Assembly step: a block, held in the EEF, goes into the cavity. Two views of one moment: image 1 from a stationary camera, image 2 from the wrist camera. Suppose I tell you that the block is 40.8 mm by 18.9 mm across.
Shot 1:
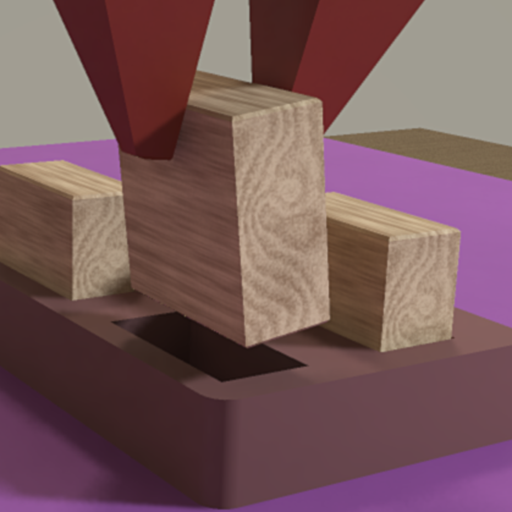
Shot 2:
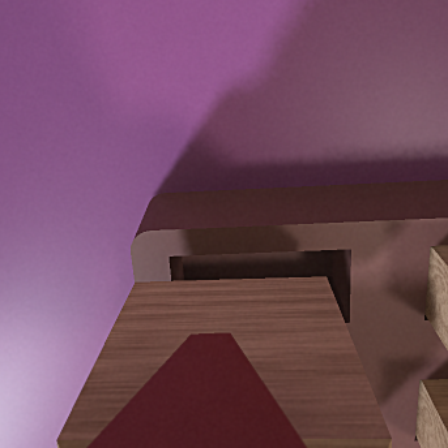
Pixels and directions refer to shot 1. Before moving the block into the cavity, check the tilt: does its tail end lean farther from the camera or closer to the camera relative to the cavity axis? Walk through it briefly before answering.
If it were straight, the block would be seen about 74° from end-on
It's seen about 69° from end-on
Its tail end leans 74 - 69 = 5° closer to the camera, so its leading end points farther from the camera
So: closer
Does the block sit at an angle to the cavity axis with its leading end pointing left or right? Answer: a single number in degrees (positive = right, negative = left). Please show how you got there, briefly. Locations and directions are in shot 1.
Leading end at (226, 306)
30 mm back along its center line: (216, 156)
If it were straight, that would be at (232, 152)
The difference has a component of 16.0 px left
At about 5.36 px/mm, that's 16.0 / 5.36 = 3.0 mm
Its tail end leans asin(3.0 / 30) = 6° that way, so its leading end points right
So: 6
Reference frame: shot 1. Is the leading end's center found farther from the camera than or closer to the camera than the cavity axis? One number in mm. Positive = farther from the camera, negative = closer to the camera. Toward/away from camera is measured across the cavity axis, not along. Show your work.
Shot 1: leading end at (226, 306), cavity at (205, 342)
Shot 2: leading end at (231, 318), cavity at (260, 290)
Let g be the gap along the axis, d the offset away from shot 1's camera, and s the offset to the right in shot 1
s ≈ 3.9 mm
In shot 1 it looks 7.3 mm out along the axis: 0.95 g + 0.31 d = 7.3
In shot 2 it looks -6.9 mm across the axis (right is positive): 0.8 d - 0.6 s = -6.9
Solving: g = 9.5 mm, d = -5.7 mm
So: -5.7
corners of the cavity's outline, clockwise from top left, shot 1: (110, 321), (191, 309), (309, 365), (221, 382)
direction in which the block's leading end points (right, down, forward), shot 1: [0.08, 0.93, 0.37]
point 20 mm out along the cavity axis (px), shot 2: (267, 353)
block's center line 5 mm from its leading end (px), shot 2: (231, 332)
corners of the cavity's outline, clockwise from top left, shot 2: (168, 256), (351, 249), (349, 323), (176, 328)
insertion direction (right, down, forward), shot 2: [0.03, -0.28, 0.96]
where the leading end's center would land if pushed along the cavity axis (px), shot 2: (231, 291)
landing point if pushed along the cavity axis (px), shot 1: (224, 352)
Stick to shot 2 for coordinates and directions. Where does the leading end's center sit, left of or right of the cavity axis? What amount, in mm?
left, 6.9 mm
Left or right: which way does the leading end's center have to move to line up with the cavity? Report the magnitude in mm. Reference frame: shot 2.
right, 6.9 mm
